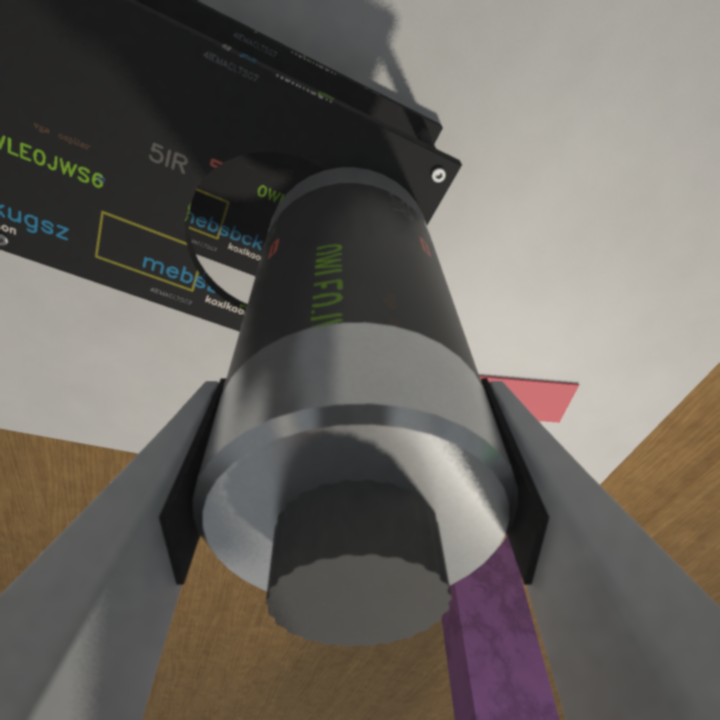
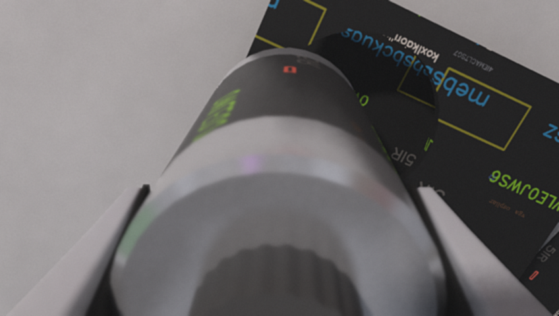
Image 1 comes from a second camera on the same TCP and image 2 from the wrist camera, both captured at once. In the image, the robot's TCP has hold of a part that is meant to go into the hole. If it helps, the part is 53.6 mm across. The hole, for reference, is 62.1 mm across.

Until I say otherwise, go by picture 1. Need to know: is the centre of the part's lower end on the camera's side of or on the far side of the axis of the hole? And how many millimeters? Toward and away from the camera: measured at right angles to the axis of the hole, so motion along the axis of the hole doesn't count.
Camera's side, 5.2 mm
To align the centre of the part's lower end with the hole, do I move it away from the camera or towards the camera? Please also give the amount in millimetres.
Away, 5.2 mm
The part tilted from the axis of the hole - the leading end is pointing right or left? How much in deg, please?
Left, 1 deg
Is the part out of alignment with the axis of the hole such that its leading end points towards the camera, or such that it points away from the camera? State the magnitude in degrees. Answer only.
Away, 2 deg
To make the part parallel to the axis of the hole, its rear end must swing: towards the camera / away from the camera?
Away
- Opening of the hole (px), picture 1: [276, 244]
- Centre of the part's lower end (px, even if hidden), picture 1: [348, 246]
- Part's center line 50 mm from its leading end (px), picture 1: [350, 329]
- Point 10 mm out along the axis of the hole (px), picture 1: [273, 258]
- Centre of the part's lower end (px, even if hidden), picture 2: [284, 122]
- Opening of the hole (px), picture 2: [352, 118]
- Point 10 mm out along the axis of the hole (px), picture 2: [356, 126]
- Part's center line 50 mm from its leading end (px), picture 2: [282, 176]
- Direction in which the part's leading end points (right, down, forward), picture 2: [0.02, -0.35, 0.94]
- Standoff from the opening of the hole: 2.6 mm
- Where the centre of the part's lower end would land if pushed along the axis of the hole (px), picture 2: [284, 120]
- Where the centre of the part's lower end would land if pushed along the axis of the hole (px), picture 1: [348, 242]
